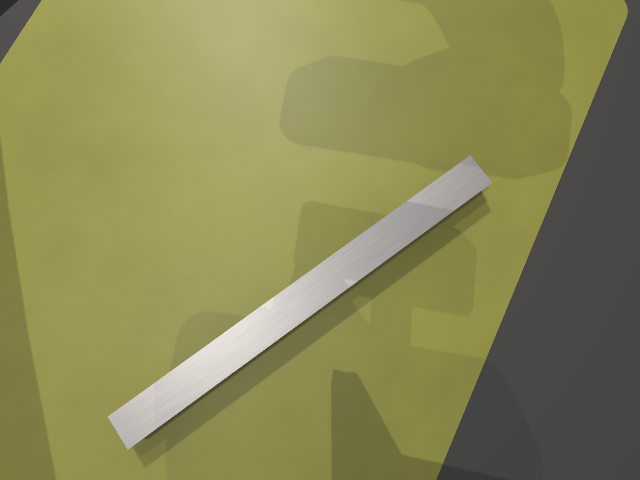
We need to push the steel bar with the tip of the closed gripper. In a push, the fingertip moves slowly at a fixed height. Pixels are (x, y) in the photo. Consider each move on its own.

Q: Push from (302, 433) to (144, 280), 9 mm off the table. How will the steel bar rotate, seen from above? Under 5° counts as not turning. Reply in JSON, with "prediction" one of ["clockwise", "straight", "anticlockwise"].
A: {"prediction": "clockwise"}

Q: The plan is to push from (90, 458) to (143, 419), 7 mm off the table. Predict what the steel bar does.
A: It slides along with almost no turn.

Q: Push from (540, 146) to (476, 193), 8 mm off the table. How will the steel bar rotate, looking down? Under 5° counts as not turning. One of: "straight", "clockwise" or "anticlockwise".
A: straight

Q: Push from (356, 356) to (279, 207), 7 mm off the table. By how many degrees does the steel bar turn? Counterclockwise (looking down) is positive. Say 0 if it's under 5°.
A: 25

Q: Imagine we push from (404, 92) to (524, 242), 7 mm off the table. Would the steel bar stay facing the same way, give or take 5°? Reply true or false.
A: false

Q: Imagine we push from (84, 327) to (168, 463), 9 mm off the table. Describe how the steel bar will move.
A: It slides, and turns counterclockwise by about 15° (seen from above).

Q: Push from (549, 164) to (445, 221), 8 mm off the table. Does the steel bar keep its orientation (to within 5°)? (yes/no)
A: yes

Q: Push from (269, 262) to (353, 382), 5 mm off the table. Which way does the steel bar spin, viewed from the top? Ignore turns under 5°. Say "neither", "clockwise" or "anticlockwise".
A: anticlockwise

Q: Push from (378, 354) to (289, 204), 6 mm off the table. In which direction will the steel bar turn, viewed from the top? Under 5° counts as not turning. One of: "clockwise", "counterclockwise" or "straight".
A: counterclockwise

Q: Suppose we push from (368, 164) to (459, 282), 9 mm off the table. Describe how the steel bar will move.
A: It slides, and turns clockwise by about 25° (seen from above).

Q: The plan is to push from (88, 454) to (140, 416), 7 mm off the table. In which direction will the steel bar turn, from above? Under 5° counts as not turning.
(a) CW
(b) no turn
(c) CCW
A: b

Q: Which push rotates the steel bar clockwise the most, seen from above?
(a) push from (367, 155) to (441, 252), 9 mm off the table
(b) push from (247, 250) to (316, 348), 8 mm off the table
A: (a)
